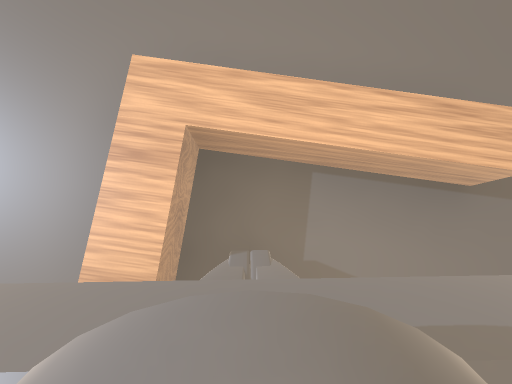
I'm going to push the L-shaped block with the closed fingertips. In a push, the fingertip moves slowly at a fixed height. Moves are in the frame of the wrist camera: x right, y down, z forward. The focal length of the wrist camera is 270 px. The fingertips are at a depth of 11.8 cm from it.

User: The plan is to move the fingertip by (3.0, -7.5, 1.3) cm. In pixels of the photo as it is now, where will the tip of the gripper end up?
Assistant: (312, 101)

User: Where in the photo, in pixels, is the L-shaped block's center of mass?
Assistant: (269, 149)

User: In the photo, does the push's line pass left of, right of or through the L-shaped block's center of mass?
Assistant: Right of it

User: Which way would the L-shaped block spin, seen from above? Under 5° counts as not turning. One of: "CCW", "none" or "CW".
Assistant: CCW
